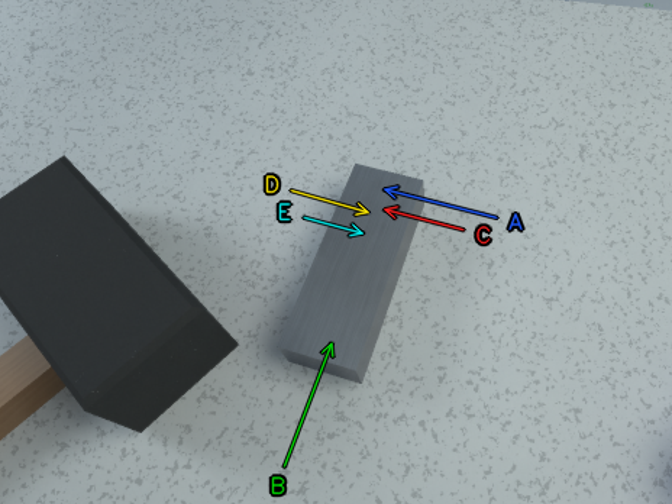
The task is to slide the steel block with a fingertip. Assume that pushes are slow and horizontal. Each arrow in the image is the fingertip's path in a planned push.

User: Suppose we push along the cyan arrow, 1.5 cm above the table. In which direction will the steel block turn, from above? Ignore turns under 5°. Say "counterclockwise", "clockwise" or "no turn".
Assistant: clockwise
